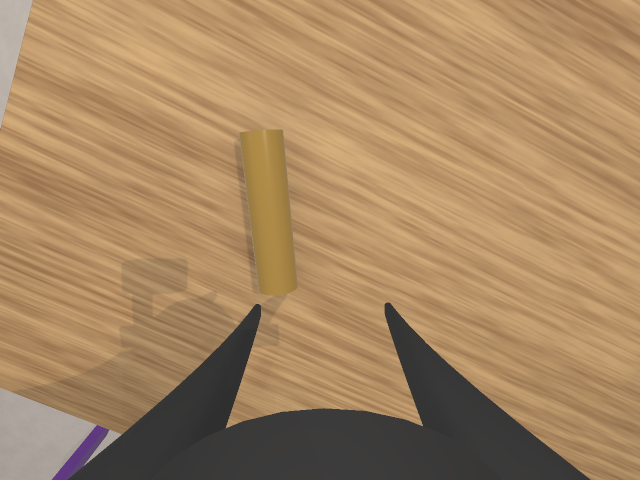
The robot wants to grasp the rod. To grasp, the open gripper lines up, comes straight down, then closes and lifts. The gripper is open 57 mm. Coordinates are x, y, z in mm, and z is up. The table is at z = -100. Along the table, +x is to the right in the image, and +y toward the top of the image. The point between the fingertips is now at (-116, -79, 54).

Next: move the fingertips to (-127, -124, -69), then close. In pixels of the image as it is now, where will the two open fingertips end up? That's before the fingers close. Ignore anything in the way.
(274, 295) and (342, 294)

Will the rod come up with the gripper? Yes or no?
No
